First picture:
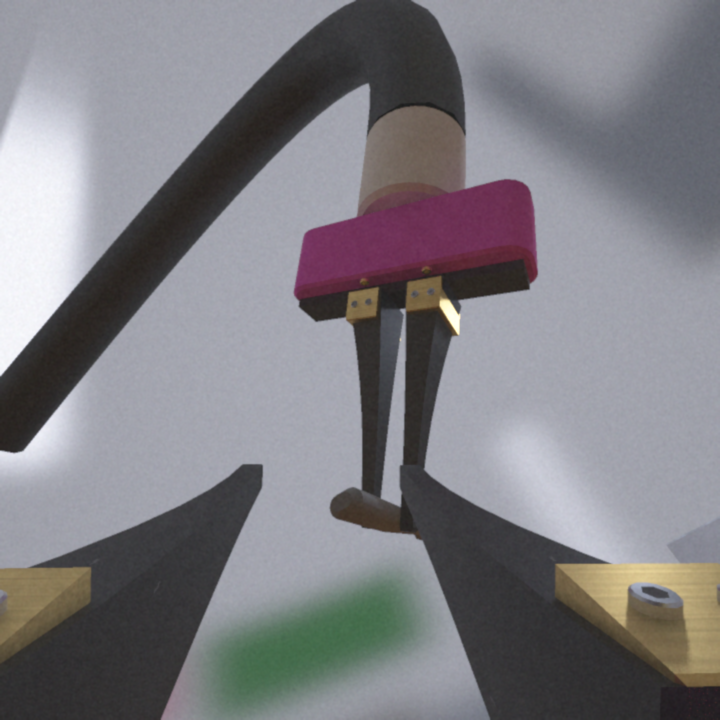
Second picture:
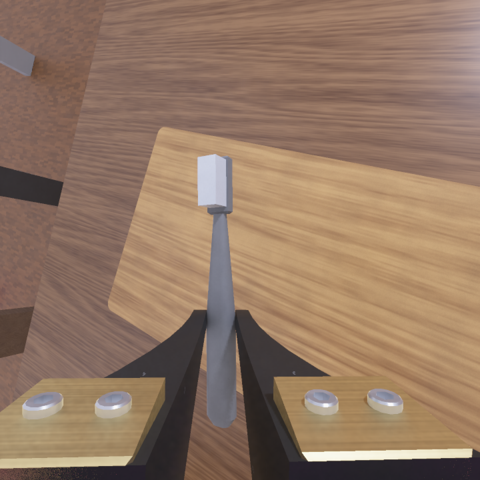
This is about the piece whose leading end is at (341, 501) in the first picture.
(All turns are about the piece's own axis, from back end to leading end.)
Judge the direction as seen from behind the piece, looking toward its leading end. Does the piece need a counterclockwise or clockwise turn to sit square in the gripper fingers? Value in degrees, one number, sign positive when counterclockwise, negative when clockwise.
30
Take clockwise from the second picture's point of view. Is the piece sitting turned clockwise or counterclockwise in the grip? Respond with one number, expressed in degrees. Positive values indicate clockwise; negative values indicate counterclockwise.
30
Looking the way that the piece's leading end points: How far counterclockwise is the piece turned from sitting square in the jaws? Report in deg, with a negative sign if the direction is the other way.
-30
